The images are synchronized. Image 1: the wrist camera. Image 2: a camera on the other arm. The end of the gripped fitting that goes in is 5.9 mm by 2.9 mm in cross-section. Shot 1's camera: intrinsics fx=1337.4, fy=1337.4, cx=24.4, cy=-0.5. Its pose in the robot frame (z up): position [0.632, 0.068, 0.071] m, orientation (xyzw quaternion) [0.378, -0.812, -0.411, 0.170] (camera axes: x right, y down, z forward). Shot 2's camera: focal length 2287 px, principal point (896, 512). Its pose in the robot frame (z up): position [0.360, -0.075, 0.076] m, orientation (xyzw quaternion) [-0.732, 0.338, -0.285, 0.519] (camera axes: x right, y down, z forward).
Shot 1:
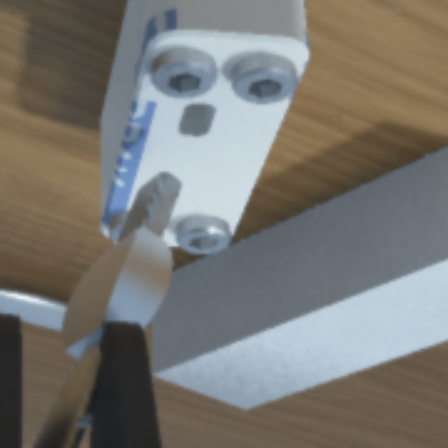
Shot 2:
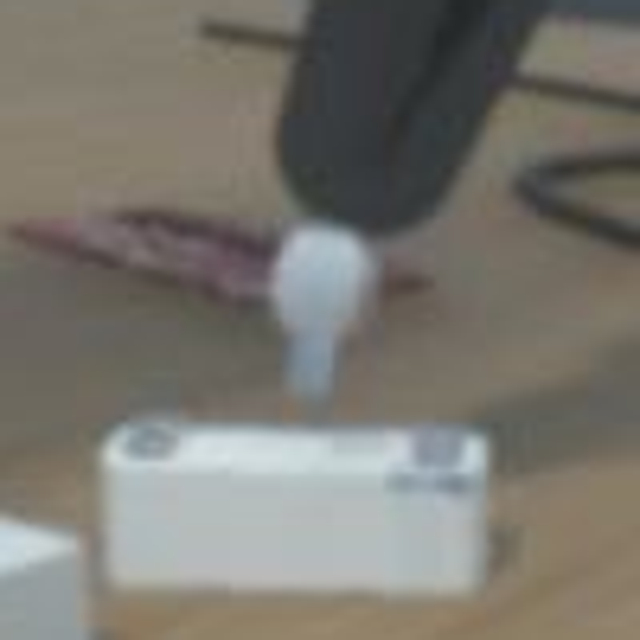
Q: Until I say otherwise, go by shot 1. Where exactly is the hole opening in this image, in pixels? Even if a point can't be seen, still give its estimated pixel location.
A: (196, 120)

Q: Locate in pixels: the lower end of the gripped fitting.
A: (160, 186)

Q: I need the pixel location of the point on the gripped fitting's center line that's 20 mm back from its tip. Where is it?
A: (97, 343)

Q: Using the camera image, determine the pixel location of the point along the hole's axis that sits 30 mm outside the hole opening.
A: (211, 404)

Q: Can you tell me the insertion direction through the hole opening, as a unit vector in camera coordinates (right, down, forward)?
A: [0.04, -0.80, 0.60]

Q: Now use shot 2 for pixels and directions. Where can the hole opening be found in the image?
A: (358, 447)

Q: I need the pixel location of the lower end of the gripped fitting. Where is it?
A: (309, 401)

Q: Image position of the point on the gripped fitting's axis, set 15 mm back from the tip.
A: (327, 279)

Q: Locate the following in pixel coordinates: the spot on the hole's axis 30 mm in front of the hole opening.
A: (357, 199)

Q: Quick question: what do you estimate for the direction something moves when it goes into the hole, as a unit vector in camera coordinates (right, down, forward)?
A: [-0.07, 0.95, 0.30]

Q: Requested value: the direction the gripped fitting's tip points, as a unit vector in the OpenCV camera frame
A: [-0.13, 0.99, -0.06]

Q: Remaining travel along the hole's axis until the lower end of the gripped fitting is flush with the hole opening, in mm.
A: 4.7 mm

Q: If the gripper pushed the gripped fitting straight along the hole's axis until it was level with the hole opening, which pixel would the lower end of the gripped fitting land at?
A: (309, 438)

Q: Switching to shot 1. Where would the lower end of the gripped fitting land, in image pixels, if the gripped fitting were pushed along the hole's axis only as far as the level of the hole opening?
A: (159, 148)

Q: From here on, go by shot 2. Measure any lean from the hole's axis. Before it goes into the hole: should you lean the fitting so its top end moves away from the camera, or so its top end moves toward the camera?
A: toward

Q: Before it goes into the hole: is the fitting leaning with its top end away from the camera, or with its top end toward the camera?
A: away

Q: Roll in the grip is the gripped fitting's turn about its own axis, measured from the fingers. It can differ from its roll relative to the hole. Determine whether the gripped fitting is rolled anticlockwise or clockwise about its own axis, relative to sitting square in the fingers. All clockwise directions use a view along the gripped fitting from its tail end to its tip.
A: Clockwise

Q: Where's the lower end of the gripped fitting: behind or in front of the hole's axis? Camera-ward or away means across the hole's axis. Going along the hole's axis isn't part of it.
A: Behind

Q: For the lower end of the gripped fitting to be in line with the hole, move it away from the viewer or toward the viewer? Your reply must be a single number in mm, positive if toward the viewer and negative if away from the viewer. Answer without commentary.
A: 3.6

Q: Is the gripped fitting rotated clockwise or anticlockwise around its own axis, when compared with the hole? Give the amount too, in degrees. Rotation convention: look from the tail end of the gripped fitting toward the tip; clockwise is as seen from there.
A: Clockwise, 23 degrees

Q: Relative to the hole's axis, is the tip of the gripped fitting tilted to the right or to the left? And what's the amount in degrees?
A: Left, 8 degrees

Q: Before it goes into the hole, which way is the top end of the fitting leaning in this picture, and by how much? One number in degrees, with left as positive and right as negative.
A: -8°

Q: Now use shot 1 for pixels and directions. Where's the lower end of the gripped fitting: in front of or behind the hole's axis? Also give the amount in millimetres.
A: Behind, 5.5 mm

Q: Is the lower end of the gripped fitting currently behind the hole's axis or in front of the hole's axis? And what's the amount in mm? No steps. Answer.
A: Behind, 5.5 mm
